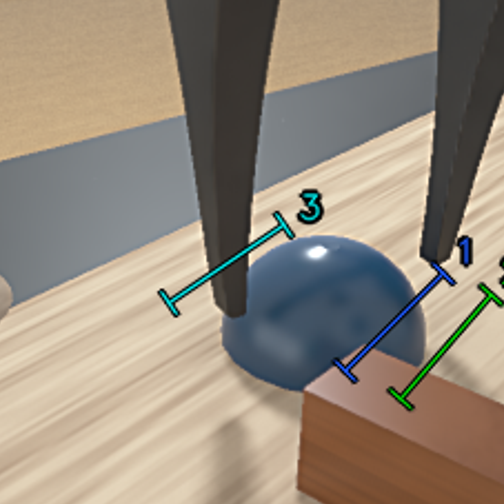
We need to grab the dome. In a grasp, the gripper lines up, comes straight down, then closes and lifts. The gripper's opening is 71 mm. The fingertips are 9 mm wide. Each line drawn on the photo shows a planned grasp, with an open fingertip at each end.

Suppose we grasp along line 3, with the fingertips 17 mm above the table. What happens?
The fingers miss it, and close on air.
